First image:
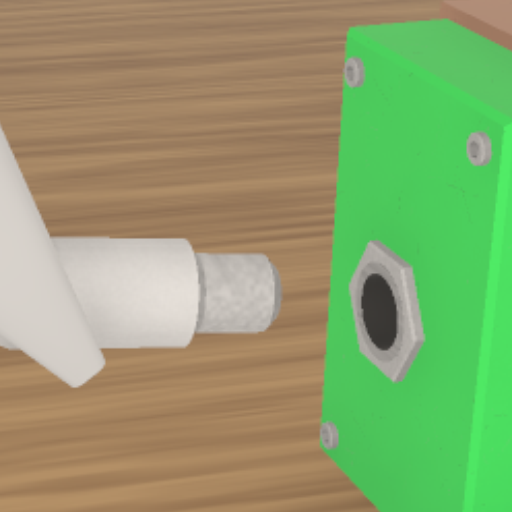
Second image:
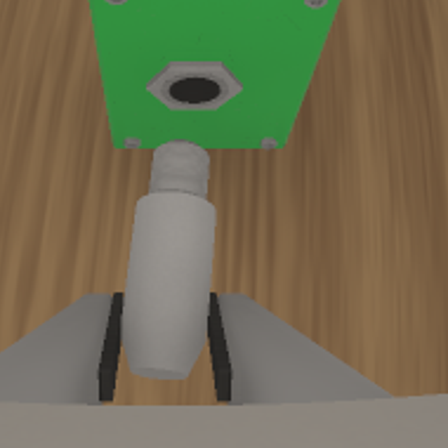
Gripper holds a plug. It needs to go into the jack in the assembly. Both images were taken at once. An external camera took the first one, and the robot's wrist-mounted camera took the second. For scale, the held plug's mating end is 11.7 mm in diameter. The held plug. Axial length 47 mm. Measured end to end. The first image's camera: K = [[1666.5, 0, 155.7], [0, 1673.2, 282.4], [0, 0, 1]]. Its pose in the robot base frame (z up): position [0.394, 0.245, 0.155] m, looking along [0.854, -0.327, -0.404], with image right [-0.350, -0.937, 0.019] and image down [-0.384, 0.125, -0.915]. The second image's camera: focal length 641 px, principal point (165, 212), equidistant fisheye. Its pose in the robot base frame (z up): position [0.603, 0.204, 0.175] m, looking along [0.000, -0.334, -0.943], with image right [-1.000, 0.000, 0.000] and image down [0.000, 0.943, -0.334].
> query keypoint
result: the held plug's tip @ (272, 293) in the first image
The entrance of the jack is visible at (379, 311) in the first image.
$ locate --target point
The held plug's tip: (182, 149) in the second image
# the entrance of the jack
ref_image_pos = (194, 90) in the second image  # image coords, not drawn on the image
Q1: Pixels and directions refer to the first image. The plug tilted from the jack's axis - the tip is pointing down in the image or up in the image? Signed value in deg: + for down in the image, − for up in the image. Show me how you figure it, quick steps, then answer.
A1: Tip at (272, 293)
20 mm back along its center line: (143, 293)
If it were straight, that would be at (146, 310)
The difference has a component of 18.0 px up in the image
At about 6.89 px/mm, that's 18.0 / 6.89 = 2.6 mm
Its rear end leans asin(2.6 / 20) = 7° that way, so its tip points down in the image
Answer: 7
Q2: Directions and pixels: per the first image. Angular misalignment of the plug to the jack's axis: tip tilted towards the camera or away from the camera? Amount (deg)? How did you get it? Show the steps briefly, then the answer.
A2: Tip at (272, 293)
20 mm back along its center line: (143, 293)
If it were straight, that would be at (146, 310)
The difference has a component of 2.0 px away from the camera
At about 2.2 px/mm, that's 2.0 / 2.2 = 0.9 mm
Its rear end leans asin(0.9 / 20) = 3° that way, so its tip points towards the camera
Answer: Towards, 3°
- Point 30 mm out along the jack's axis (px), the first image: (196, 338)
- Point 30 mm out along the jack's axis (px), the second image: (197, 216)
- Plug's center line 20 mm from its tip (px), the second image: (173, 237)
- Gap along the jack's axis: 16.7 mm
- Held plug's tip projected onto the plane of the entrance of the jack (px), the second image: (181, 81)
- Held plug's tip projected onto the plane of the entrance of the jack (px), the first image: (371, 279)
